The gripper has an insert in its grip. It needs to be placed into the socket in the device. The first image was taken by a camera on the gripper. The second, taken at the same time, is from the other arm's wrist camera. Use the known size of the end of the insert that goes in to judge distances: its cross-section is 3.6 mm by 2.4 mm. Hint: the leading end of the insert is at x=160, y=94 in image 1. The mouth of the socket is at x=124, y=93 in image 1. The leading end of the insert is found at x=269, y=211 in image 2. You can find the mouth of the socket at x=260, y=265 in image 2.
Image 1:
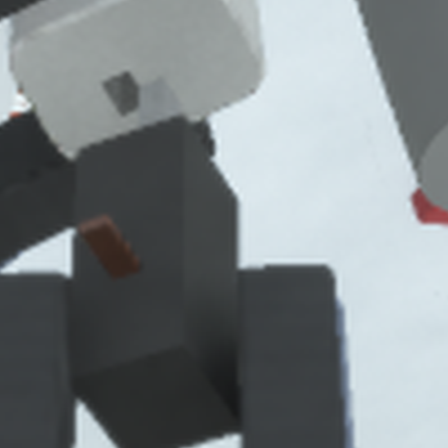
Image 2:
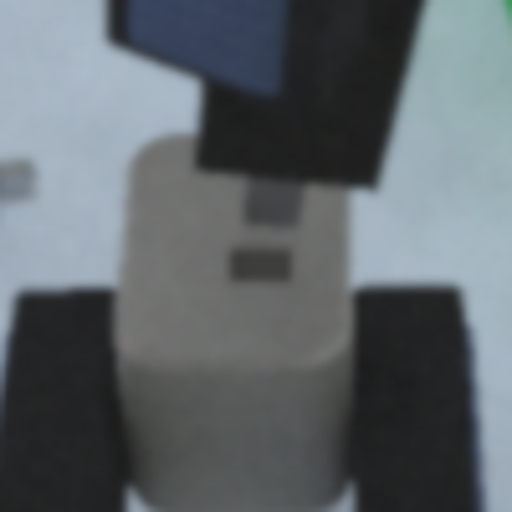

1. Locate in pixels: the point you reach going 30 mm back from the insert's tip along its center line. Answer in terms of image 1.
x=156, y=360

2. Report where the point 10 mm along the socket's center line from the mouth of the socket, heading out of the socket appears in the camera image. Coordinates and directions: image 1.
x=126, y=157

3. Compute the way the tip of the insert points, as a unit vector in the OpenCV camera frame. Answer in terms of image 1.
[-0.03, -0.65, 0.76]

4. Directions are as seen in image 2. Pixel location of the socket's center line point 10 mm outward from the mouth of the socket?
x=255, y=157

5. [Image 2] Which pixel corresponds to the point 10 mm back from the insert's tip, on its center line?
x=289, y=117

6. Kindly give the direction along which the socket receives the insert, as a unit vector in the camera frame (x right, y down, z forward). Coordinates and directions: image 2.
[0.00, 0.74, 0.68]

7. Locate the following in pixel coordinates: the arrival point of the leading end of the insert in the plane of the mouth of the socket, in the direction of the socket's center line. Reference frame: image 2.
x=270, y=228

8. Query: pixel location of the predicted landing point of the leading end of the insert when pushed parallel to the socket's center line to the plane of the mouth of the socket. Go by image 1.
x=160, y=84

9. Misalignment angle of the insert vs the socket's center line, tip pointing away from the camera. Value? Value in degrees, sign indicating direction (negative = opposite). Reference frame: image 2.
7

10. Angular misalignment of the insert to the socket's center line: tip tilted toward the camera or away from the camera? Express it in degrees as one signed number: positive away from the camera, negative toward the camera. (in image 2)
7

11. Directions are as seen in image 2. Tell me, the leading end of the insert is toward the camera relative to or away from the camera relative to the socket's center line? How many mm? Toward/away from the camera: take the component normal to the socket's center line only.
Away, 3.1 mm

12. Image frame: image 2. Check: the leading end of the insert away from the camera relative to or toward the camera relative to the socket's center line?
Away

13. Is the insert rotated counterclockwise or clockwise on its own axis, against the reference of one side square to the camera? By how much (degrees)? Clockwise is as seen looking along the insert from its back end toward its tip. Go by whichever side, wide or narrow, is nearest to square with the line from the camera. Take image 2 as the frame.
Can't tell exactly from this view: somewhere between 3° clockwise and 26° counterclockwise. A closer look or another angle would help.

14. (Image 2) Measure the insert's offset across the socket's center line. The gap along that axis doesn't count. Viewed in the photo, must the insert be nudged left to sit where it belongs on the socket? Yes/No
Yes

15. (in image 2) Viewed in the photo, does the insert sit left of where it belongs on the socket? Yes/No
No

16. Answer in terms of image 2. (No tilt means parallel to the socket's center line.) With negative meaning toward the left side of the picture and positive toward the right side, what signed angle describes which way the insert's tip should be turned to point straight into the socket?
+8°

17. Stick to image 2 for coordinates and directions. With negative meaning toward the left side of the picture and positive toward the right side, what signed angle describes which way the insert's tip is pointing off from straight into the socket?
-8°

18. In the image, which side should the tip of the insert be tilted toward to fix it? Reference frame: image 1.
Left

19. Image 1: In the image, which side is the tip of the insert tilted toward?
Right
